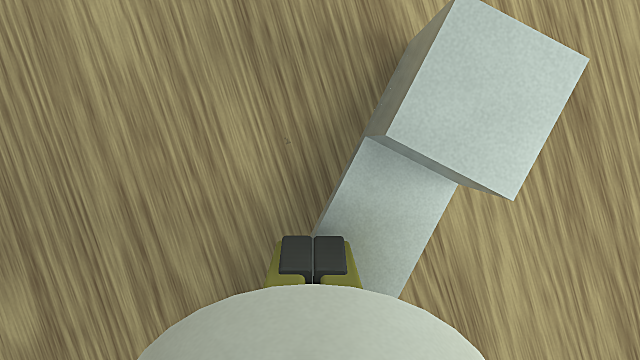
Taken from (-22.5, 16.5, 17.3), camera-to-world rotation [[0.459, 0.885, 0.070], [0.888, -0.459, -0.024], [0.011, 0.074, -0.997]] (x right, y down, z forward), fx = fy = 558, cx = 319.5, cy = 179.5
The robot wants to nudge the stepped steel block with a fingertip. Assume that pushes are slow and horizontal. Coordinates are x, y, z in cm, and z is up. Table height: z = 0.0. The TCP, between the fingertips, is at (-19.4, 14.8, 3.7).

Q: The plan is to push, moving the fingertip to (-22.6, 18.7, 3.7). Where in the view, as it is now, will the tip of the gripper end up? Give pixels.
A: (392, 90)

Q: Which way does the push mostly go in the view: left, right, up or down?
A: up

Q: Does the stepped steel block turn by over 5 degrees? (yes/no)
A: yes
